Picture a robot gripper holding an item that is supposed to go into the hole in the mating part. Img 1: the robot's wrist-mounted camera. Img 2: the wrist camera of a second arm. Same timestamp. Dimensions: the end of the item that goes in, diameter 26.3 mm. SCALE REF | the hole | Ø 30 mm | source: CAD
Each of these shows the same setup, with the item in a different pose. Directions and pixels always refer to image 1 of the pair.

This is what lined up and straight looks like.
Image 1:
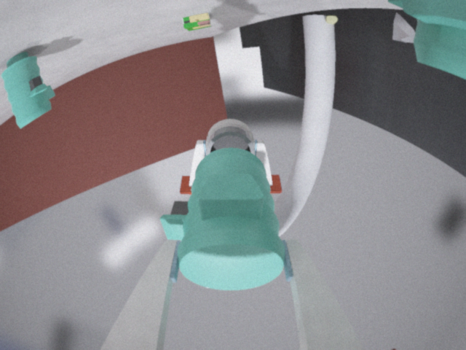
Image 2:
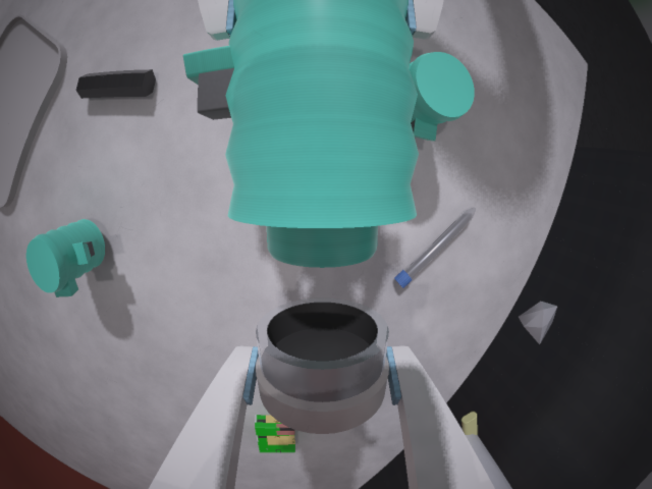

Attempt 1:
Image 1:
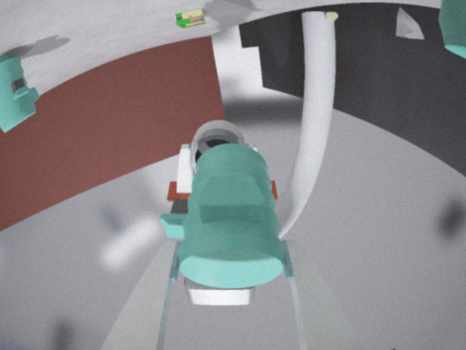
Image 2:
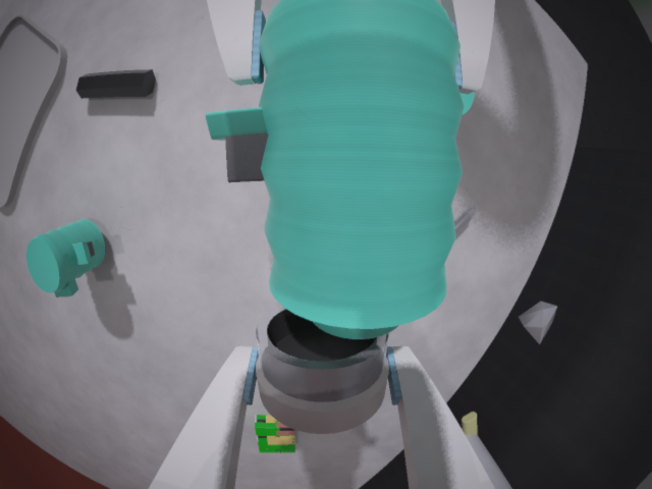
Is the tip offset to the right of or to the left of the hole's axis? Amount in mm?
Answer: 9.0 mm right

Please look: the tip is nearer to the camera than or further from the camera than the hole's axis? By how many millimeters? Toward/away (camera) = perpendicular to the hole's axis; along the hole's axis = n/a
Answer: 0.1 mm further

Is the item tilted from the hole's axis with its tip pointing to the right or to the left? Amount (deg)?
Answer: 0 degrees

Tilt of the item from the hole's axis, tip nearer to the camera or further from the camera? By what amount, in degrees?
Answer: 5 degrees nearer

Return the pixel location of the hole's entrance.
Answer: x=217, y=160

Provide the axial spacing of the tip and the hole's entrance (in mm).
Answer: 5.6

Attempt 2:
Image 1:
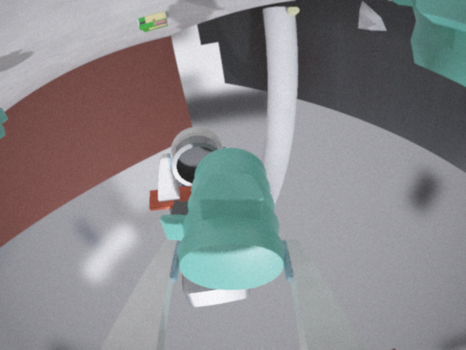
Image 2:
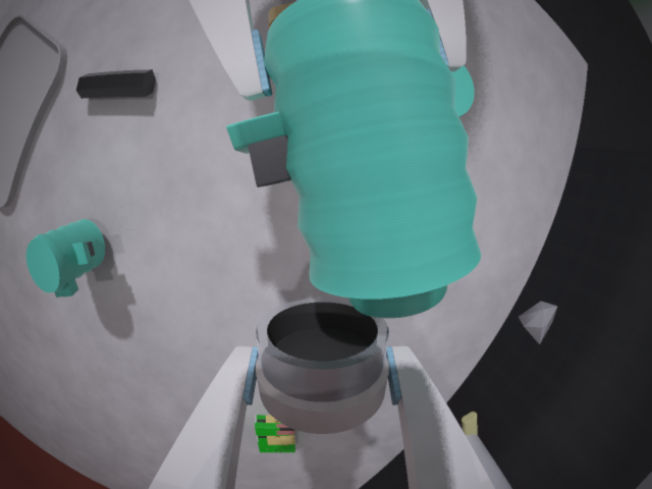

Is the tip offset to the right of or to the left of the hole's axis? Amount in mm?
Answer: 19.9 mm right

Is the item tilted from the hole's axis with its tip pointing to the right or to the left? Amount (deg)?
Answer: 11 degrees right

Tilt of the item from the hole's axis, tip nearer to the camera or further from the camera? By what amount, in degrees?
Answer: 3 degrees further

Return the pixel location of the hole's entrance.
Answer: x=198, y=166

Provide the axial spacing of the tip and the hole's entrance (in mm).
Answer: 9.5

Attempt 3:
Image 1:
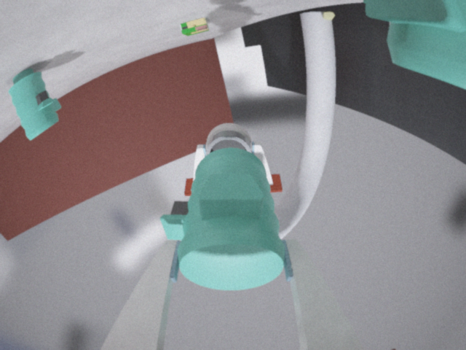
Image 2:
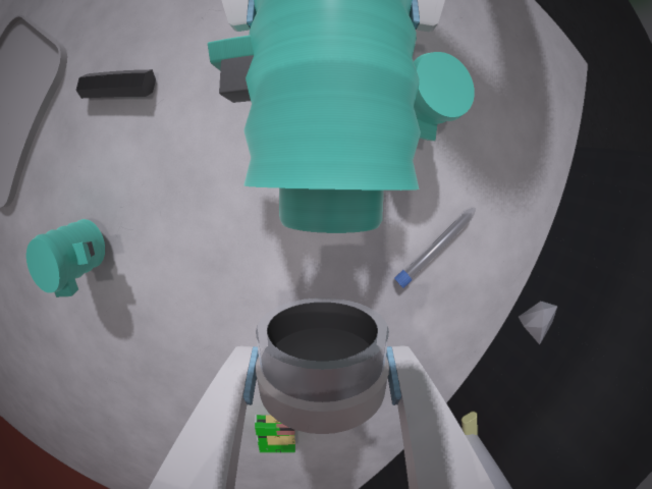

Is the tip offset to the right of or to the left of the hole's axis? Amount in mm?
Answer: 1.7 mm right

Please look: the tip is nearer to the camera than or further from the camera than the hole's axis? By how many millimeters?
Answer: 5.9 mm nearer

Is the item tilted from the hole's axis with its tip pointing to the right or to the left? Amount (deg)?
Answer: 1 degree left

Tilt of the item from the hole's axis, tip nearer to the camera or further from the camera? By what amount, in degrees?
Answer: 0 degrees

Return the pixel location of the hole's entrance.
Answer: x=228, y=157

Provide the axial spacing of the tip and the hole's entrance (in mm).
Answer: 27.3

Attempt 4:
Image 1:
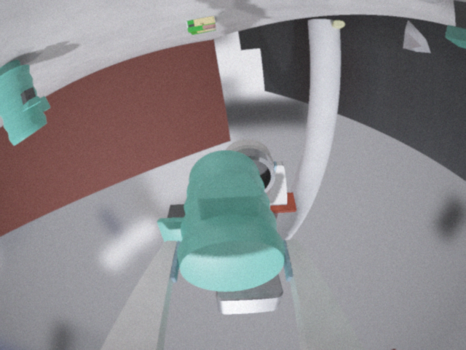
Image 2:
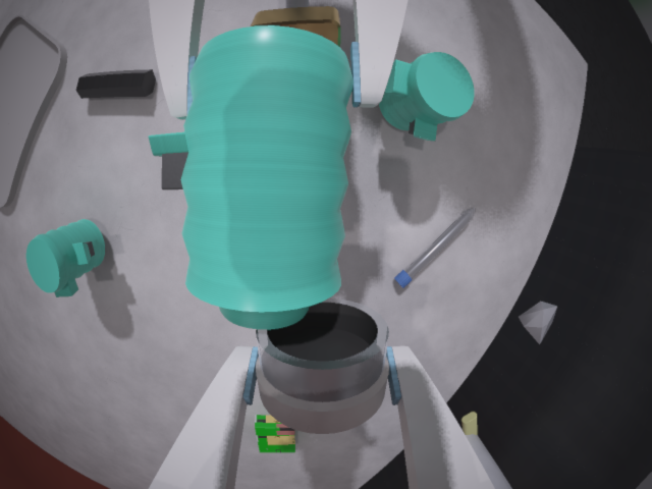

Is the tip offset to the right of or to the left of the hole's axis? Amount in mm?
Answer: 16.5 mm left

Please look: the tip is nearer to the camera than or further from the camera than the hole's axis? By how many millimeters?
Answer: 7.5 mm nearer

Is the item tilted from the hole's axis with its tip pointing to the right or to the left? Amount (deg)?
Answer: 3 degrees left

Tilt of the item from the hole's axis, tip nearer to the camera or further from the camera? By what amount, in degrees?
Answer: 2 degrees further

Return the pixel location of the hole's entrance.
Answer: x=249, y=178

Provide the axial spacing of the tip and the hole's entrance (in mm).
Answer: 2.2

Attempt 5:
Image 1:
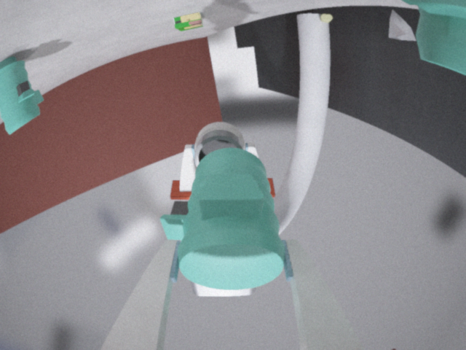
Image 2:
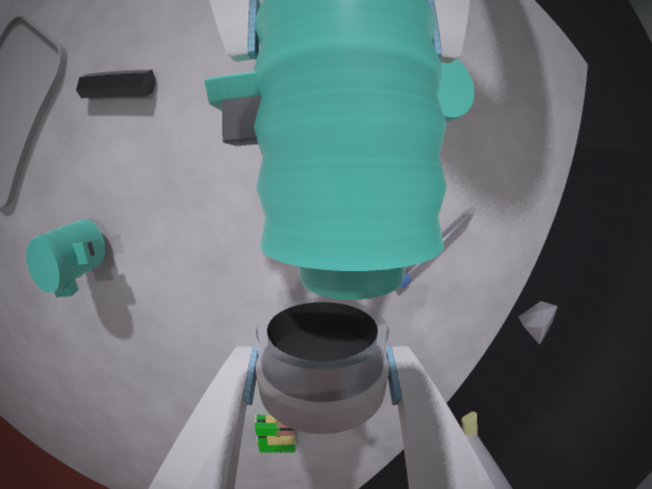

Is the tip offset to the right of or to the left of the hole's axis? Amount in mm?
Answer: 7.3 mm right

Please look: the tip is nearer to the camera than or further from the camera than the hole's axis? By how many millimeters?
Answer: 0.2 mm further

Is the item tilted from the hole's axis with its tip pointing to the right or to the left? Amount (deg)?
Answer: 1 degree right

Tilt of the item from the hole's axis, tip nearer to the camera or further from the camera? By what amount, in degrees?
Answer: 0 degrees

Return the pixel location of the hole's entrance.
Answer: x=219, y=159

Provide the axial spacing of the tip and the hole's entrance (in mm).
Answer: 14.5
